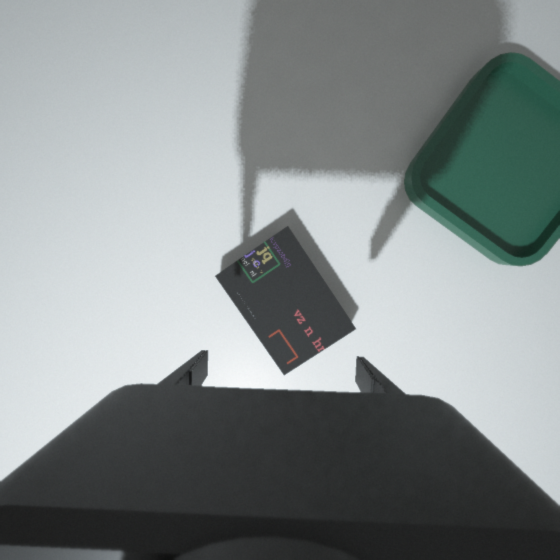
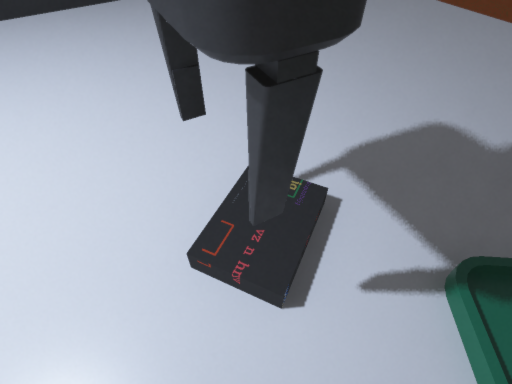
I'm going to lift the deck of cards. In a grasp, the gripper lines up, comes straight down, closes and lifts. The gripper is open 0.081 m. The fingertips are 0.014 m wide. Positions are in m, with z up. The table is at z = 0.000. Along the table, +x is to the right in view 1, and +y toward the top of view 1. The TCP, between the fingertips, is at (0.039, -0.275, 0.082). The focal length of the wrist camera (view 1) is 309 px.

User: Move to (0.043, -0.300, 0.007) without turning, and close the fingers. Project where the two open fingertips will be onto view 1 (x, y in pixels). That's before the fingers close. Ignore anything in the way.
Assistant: (237, 359) and (338, 363)

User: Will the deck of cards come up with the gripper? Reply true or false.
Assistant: false

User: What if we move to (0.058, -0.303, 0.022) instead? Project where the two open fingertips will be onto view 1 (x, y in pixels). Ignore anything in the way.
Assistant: (254, 370) and (361, 374)

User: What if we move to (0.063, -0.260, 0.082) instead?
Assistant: (251, 336) and (400, 342)

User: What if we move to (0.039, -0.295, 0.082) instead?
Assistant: (209, 398) and (354, 404)

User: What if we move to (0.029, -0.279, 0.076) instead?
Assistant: (195, 366) and (336, 372)
